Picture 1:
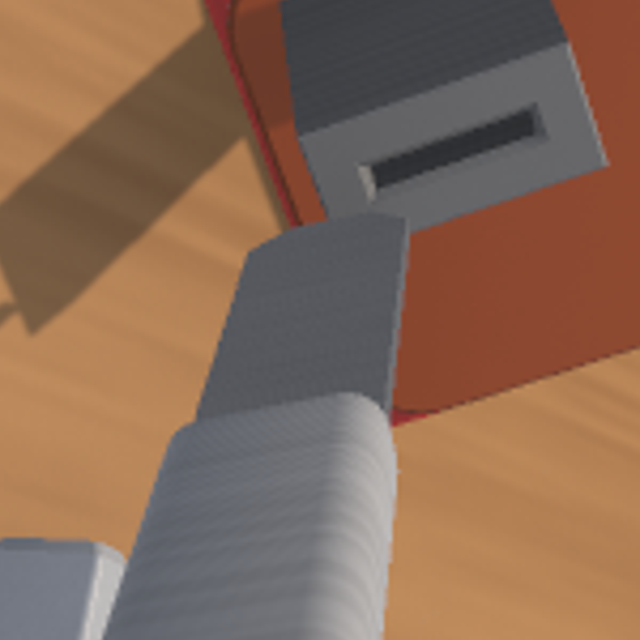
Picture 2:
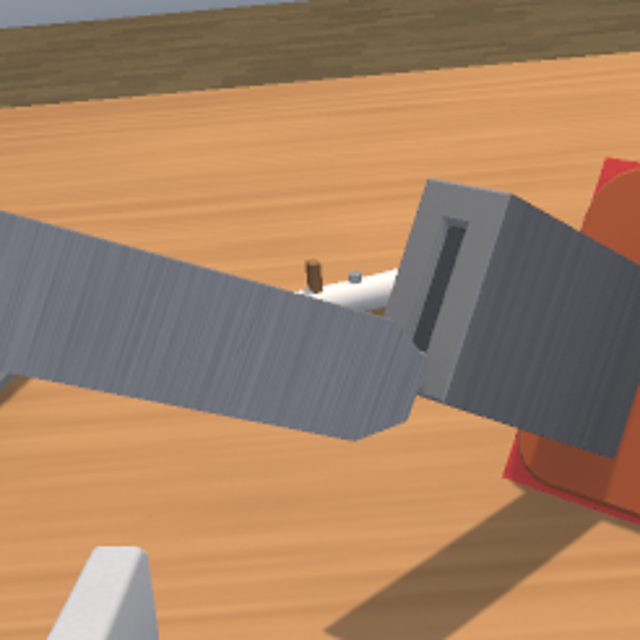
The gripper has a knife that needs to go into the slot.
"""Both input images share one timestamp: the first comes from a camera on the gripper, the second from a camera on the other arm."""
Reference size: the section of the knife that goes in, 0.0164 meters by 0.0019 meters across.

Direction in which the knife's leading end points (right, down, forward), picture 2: [0.74, 0.16, 0.65]
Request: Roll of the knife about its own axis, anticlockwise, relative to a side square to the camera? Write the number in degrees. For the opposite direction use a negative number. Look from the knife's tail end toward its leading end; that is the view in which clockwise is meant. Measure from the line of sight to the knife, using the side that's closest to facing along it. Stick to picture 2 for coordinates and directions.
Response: -9
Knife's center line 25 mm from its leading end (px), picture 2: [269, 355]
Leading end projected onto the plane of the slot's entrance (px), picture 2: [418, 391]
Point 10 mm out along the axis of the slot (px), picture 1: [462, 188]
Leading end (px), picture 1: [332, 223]
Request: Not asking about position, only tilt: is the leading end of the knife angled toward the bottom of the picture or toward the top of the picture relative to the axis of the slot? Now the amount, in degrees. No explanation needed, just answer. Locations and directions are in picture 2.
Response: 4 deg up
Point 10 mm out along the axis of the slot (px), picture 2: [389, 268]
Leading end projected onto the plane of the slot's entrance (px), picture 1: [332, 221]
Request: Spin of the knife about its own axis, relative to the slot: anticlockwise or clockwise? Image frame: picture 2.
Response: Clockwise
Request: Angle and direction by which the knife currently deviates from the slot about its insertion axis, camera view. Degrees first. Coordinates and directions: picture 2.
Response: 6° clockwise
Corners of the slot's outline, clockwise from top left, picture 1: [367, 169], [530, 112], [538, 137], [376, 193]
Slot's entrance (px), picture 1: [452, 153]
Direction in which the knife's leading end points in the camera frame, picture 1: [0.20, -0.34, 0.92]
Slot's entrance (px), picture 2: [433, 287]
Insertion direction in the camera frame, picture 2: [0.62, 0.18, 0.77]
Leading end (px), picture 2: [415, 390]
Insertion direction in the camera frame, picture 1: [0.08, -0.46, 0.89]
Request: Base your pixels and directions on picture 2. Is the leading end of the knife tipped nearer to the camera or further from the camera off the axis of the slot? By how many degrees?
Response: 9 deg nearer
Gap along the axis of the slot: 0.6 mm
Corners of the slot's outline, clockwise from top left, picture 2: [445, 223], [462, 227], [422, 351], [406, 346]
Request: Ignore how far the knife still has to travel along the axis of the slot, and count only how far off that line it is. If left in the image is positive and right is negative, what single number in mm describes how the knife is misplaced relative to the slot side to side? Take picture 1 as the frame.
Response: +13.5 mm
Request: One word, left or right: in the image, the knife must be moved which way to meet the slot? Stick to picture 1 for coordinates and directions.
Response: right
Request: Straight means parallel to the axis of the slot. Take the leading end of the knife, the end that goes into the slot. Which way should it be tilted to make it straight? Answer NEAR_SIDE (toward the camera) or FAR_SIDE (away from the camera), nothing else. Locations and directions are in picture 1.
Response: NEAR_SIDE
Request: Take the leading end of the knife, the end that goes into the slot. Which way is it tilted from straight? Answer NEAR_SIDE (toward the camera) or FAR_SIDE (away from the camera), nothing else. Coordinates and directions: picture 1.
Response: FAR_SIDE
